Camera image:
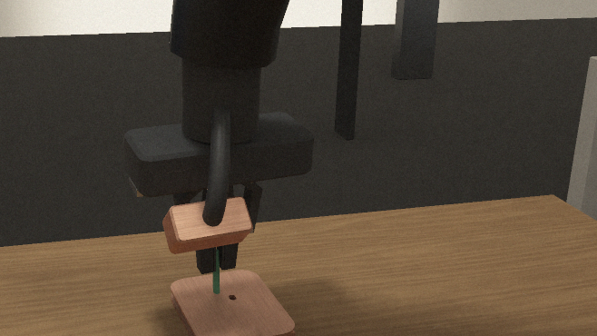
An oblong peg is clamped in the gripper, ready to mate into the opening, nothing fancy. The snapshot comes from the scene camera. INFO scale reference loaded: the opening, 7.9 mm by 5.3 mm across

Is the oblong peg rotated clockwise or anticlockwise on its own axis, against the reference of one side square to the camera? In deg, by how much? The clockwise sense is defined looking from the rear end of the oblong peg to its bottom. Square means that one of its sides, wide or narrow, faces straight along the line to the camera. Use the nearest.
Can't tell exactly from this view: somewhere between 2° clockwise and 48° anticlockwise. I'd look again from closer, or from another side.
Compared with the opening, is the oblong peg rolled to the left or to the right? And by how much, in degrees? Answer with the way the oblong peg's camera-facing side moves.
Can't tell exactly from this view: probably between 36° left and 14° right. A closer look or another angle would help.
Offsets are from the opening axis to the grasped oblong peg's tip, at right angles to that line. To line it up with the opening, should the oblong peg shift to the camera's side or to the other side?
the camera's side
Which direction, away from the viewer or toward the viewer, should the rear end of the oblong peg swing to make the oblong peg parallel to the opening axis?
toward
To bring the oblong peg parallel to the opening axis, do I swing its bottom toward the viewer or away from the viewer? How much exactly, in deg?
8° away
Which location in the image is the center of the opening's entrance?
[232, 297]
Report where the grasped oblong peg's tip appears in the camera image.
[216, 292]
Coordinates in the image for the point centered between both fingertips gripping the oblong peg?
[216, 267]
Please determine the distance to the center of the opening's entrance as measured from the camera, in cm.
61.4 cm
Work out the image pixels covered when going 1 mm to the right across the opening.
1.3
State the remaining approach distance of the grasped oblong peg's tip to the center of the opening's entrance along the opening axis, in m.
0.0017 m
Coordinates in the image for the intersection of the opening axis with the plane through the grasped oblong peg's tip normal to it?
[232, 295]
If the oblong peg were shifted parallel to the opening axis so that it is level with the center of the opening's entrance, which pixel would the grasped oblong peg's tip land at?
[216, 294]
